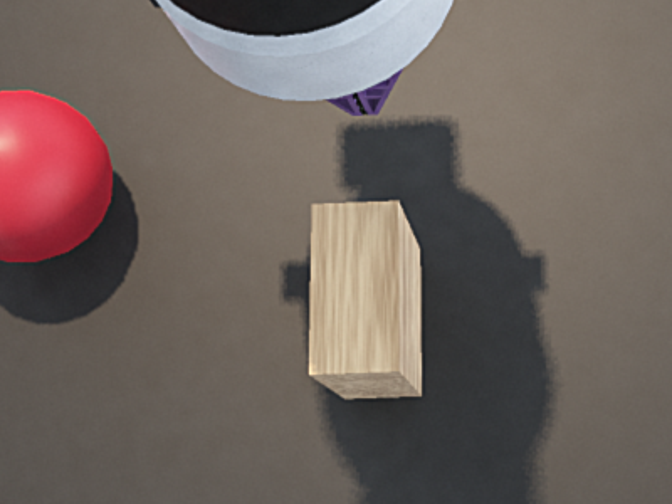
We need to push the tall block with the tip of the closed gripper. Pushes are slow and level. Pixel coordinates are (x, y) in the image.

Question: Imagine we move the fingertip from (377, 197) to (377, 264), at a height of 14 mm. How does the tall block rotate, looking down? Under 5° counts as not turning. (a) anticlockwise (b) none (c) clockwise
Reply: b
